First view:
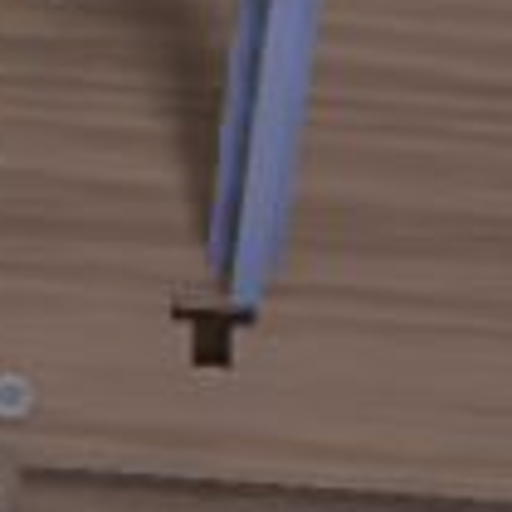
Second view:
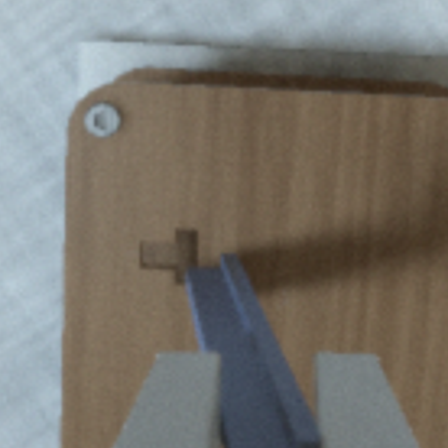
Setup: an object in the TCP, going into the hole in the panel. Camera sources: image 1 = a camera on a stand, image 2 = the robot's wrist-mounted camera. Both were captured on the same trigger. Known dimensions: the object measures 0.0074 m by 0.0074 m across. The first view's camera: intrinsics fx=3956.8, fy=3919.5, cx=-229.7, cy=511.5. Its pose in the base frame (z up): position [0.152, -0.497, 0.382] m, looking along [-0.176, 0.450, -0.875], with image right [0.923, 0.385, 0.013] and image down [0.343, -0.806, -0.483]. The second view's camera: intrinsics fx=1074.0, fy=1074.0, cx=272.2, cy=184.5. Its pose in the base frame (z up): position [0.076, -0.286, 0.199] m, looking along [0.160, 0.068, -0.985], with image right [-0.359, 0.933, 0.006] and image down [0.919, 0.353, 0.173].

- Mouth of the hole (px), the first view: [212, 331]
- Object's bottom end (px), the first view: [242, 276]
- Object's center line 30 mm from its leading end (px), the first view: [270, 77]
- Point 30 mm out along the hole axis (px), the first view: [248, 166]
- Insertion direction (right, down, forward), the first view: [-0.01, 0.48, 0.88]
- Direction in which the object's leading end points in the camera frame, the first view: [0.01, 0.59, 0.81]
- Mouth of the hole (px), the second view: [169, 256]
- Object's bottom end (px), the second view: [210, 277]
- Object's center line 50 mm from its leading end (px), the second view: [248, 389]
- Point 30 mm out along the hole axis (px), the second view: [147, 314]
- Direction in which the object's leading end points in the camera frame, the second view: [-0.13, -0.15, 0.98]
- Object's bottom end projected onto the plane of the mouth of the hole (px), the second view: [211, 276]
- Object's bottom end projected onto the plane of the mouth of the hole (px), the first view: [242, 280]
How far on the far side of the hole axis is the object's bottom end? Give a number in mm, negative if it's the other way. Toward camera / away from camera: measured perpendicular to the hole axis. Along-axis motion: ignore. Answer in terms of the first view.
6.7
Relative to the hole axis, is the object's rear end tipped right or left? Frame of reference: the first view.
Left
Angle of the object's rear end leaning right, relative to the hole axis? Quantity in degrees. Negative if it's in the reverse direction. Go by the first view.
-3
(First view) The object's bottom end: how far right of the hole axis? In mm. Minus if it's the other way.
1.8
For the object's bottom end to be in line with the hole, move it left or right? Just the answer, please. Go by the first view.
Left
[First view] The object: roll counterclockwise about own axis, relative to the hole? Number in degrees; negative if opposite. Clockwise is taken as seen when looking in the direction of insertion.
3
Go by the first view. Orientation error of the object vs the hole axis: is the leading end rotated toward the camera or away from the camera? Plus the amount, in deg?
Toward, 7 degrees
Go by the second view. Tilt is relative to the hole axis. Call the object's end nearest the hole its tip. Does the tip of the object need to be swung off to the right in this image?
Yes.
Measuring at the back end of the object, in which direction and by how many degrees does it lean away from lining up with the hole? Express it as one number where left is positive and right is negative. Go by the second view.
-7°
